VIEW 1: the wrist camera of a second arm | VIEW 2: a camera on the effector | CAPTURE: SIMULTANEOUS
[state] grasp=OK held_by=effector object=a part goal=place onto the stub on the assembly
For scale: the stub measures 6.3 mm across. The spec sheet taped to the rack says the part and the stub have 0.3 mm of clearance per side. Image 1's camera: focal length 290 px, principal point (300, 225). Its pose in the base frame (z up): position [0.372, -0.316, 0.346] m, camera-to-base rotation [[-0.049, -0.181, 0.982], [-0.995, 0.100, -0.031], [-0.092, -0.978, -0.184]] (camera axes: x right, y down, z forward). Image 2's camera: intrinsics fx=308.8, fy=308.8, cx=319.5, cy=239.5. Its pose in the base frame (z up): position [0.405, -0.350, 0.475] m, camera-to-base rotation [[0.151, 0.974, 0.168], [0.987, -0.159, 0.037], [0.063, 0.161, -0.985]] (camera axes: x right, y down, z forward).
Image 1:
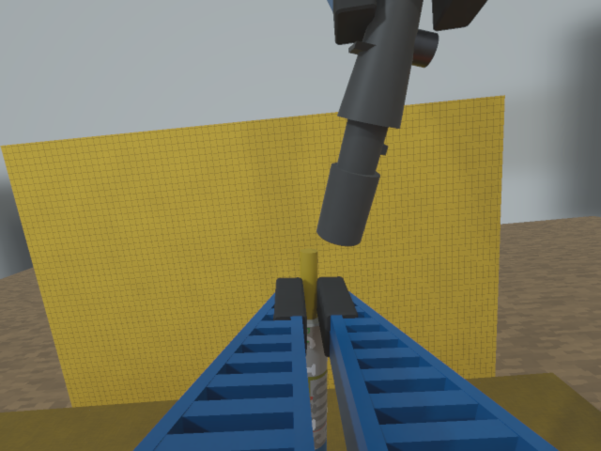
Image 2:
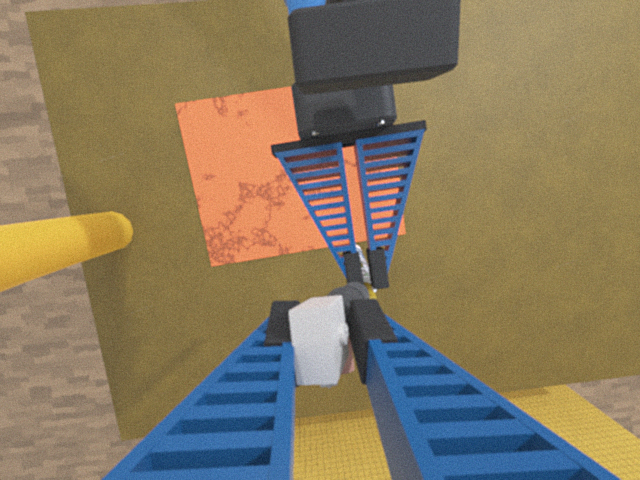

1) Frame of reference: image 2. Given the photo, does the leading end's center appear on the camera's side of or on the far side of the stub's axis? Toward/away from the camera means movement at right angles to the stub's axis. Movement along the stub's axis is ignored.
camera's side

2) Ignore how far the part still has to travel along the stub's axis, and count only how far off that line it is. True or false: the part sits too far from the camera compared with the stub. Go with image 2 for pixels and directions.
False

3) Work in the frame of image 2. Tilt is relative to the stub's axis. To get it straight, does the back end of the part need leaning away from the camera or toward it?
Away from the camera

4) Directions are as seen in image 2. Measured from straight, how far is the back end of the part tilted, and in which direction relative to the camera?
16°, toward the camera

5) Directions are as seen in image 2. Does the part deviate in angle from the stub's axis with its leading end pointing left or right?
right

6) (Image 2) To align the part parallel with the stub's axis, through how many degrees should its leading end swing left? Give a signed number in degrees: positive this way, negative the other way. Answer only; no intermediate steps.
+8
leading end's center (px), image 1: (338, 235)
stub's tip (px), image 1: (309, 250)
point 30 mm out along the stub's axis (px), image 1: (308, 163)
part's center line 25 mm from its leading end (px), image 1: (358, 159)
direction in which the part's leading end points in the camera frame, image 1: [-0.18, 0.90, 0.39]
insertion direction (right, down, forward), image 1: [0.01, 0.99, 0.16]
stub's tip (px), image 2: (372, 302)
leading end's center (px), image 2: (354, 296)
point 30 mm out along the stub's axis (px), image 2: (382, 328)
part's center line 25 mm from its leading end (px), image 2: (348, 304)
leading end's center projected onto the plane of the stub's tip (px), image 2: (353, 291)
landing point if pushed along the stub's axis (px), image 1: (338, 255)

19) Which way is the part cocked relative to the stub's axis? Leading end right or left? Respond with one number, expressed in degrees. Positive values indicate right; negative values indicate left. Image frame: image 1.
-12

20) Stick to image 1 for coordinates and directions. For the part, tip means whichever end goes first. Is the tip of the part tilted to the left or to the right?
The tip is tilted to the left.
